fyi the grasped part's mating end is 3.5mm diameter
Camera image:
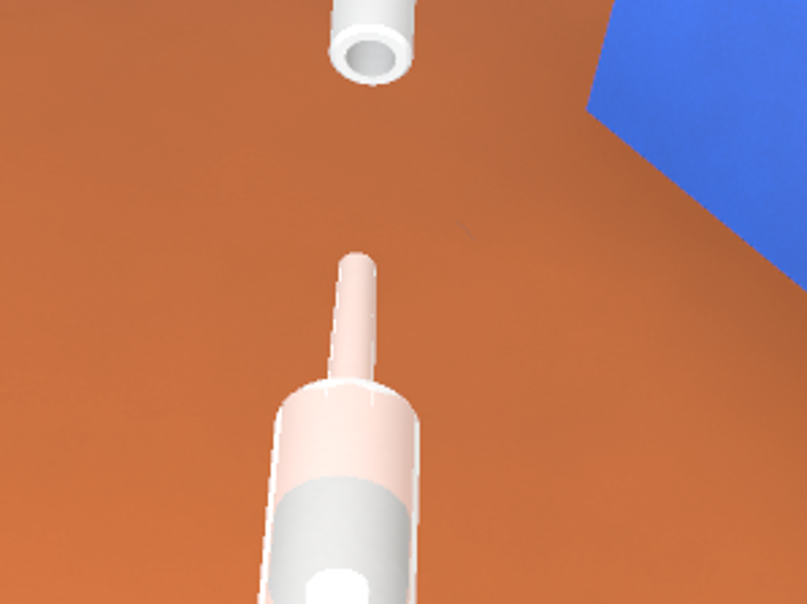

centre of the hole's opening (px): [370, 58]
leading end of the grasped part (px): [357, 267]
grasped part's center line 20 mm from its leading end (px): [346, 452]
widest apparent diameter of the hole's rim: 51 px
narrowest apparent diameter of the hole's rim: 36 px
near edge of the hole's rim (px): [371, 40]
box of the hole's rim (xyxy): [345, 40, 395, 76]
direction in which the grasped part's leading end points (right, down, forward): [0.01, -0.76, 0.65]
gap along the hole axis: 21.7 mm
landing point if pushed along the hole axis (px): [370, 58]
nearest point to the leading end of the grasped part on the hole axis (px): [358, 267]
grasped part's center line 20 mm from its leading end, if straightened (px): [344, 486]
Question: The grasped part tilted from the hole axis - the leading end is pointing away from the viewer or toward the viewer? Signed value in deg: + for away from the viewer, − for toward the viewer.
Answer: 11
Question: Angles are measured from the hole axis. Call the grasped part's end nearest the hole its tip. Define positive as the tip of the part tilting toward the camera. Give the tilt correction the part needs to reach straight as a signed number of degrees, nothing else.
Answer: 11
